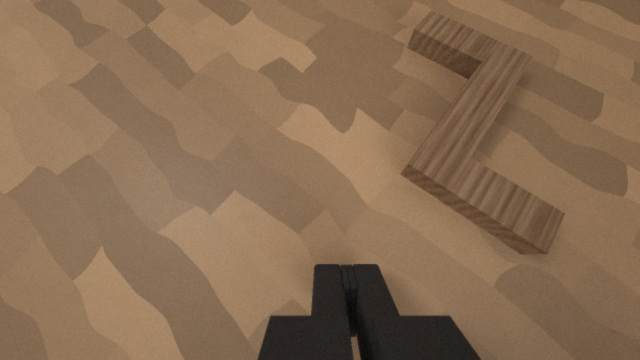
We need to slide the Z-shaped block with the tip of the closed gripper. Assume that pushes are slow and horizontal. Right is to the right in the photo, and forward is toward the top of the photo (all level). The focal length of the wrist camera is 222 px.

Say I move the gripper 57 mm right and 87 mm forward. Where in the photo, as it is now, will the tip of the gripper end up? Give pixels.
(438, 121)

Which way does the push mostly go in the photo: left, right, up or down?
up

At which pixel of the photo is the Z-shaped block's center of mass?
(469, 113)

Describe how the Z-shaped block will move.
It slides, and turns clockwise by about 5° (seen from above).

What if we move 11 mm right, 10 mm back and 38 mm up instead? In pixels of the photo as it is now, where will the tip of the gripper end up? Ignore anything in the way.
(399, 340)

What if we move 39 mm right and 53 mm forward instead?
(414, 175)

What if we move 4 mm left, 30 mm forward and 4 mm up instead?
(336, 217)

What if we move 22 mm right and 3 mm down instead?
(393, 285)
